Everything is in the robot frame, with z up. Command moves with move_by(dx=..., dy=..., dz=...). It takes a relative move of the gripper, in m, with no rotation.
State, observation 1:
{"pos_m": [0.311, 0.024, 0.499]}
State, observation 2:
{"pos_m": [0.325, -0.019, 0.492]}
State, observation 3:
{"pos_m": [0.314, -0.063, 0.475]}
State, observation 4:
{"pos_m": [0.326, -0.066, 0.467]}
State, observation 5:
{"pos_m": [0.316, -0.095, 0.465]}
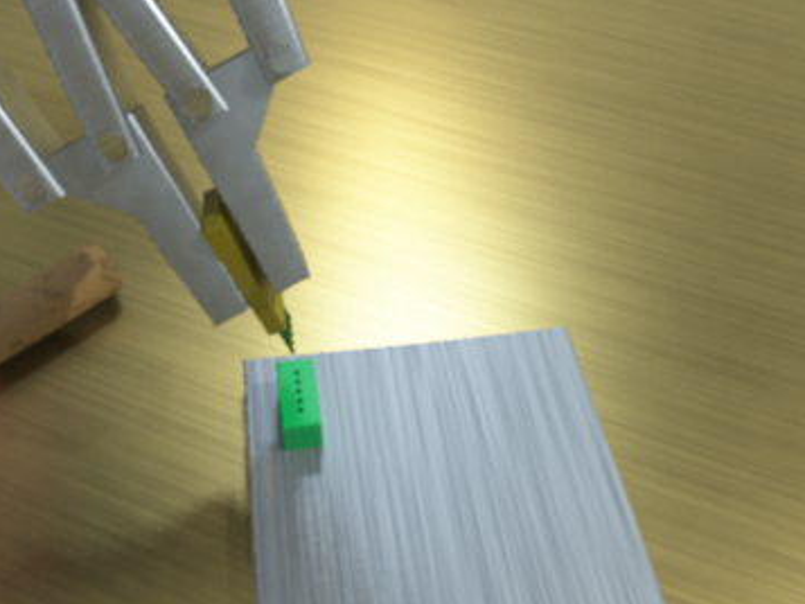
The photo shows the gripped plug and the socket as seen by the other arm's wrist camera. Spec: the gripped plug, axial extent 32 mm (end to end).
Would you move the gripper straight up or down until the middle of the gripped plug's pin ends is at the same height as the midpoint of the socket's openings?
move_by(dx=0.000, dy=0.000, dz=-0.009)
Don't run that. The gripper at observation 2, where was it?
[0.325, -0.019, 0.492]
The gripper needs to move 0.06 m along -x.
move_by(dx=-0.060, dy=0.000, dz=0.000)
